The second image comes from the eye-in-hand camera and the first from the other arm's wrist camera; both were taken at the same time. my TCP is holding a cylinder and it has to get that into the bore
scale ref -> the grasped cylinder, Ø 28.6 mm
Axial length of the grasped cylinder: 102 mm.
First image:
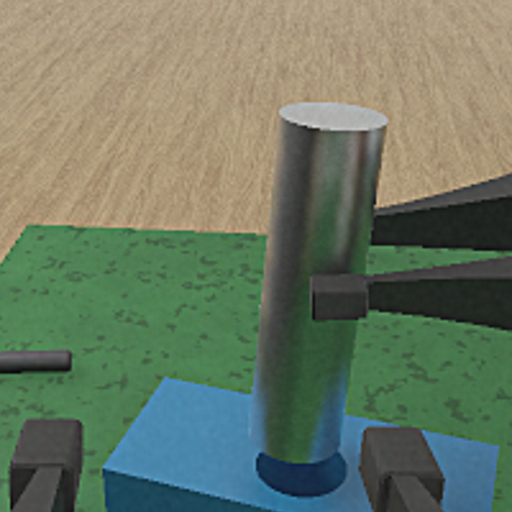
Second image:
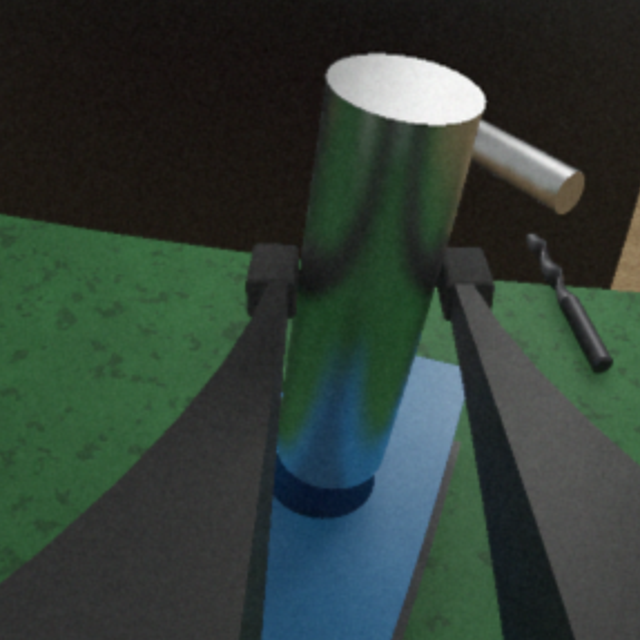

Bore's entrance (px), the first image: (301, 466)
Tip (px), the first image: (294, 435)
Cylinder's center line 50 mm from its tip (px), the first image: (311, 291)
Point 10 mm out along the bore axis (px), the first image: (302, 441)
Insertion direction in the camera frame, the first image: [0.03, 0.88, 0.48]
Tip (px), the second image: (330, 444)
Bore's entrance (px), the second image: (321, 476)
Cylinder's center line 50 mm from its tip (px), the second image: (361, 305)
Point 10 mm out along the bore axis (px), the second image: (323, 453)
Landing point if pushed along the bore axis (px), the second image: (327, 470)
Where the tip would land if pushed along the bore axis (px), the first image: (292, 462)
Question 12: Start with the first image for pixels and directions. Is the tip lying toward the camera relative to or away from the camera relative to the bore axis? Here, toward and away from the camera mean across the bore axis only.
Away
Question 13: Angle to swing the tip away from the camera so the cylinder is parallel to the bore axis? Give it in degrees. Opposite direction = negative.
3.9
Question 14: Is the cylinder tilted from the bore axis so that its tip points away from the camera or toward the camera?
Toward
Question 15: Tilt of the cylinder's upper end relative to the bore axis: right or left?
Right
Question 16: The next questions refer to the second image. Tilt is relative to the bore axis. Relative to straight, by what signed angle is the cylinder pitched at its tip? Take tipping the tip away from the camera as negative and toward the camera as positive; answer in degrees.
-3.6°
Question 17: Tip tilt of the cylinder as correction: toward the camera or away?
As correction, the tip should be tilted 3.6° toward the camera.
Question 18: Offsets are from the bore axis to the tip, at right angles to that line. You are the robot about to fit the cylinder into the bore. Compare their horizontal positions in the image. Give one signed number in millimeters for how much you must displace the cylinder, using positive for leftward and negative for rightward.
+1 mm
